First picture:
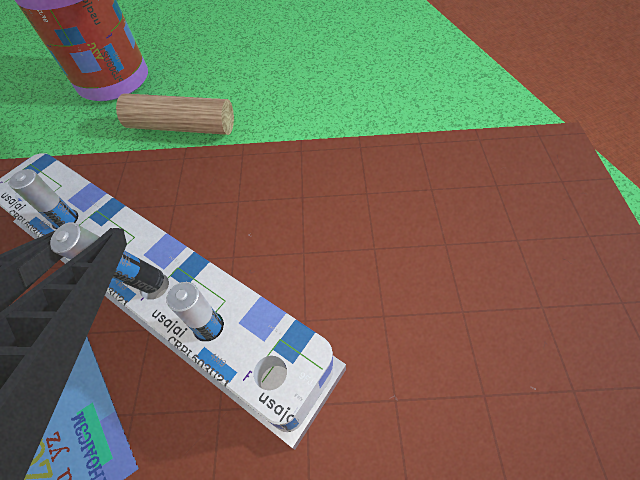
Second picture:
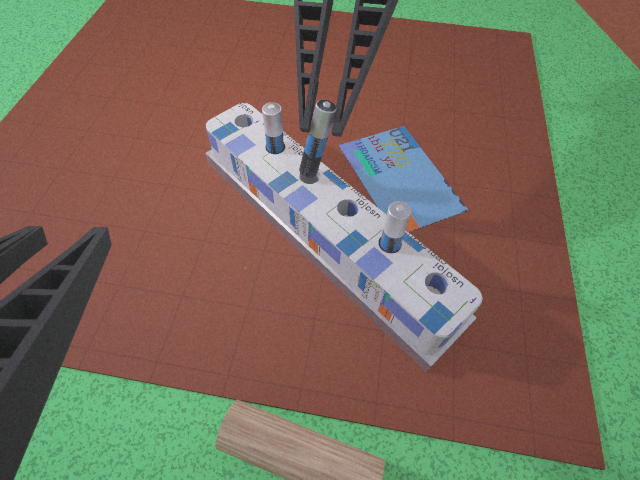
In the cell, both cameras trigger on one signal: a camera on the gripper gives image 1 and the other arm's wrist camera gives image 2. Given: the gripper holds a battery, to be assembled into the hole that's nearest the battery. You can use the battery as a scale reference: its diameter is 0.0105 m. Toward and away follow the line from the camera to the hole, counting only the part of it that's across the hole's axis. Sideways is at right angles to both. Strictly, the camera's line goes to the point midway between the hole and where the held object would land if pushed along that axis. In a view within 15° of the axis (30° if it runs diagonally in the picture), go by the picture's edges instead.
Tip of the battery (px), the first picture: [152, 281]
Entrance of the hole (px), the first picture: [154, 286]
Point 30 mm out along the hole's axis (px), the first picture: [118, 249]
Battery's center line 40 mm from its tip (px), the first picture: [74, 242]
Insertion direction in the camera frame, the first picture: [0.04, 0.53, 0.85]
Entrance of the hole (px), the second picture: [309, 176]
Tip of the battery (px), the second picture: [308, 171]
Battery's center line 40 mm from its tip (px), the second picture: [324, 112]
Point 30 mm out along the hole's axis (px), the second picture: [309, 136]
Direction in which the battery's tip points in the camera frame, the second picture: [-0.23, 0.61, 0.76]
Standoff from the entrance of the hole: 3.9 mm
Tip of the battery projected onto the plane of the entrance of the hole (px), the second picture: [308, 176]
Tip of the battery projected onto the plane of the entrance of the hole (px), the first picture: [156, 285]

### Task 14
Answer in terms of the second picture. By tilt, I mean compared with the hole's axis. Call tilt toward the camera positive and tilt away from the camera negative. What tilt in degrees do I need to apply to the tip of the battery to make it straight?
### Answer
-5°

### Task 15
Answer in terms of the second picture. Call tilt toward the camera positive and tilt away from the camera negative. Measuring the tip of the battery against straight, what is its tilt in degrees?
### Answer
+5°
